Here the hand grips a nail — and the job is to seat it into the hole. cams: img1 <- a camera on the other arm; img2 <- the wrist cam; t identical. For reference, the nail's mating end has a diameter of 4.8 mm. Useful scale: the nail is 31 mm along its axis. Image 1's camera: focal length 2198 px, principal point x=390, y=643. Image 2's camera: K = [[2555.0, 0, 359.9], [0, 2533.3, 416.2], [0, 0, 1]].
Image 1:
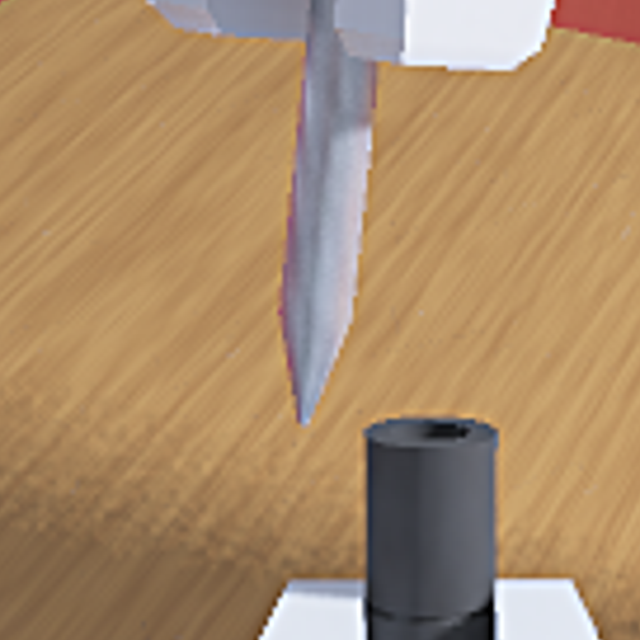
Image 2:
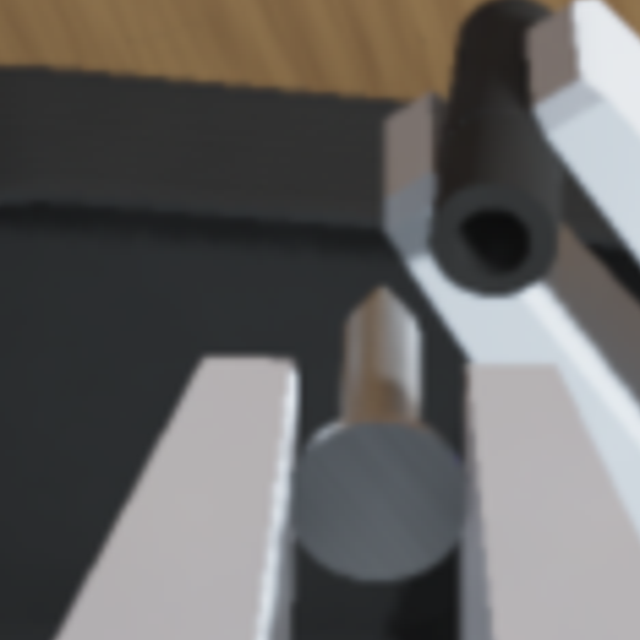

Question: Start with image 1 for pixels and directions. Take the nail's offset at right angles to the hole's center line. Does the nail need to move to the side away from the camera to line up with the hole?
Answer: No

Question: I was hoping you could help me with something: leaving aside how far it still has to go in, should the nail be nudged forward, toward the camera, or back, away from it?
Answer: forward

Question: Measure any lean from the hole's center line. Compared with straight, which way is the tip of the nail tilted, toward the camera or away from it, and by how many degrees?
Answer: Toward the camera, 2°

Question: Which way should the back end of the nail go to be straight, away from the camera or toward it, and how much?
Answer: Toward the camera, 2 degrees.

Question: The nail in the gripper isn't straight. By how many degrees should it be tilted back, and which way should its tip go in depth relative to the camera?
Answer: 2°, tip away from the camera

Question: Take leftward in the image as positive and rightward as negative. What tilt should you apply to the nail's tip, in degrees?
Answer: -7°

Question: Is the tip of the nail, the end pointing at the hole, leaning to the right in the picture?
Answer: No

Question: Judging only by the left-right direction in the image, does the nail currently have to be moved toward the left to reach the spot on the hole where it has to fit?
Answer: No

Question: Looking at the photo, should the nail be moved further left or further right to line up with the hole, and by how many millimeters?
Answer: Further right, 8 mm
